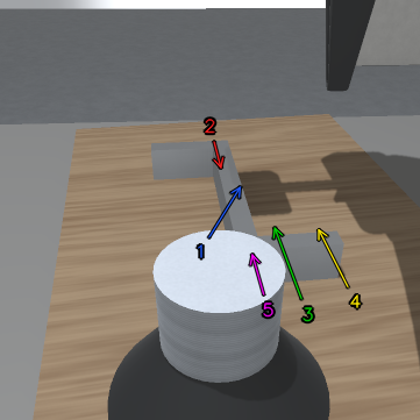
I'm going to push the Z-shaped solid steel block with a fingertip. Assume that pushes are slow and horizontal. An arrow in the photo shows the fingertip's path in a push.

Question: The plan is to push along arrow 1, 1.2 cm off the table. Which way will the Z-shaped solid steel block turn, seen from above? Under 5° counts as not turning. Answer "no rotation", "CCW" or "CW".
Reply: no rotation
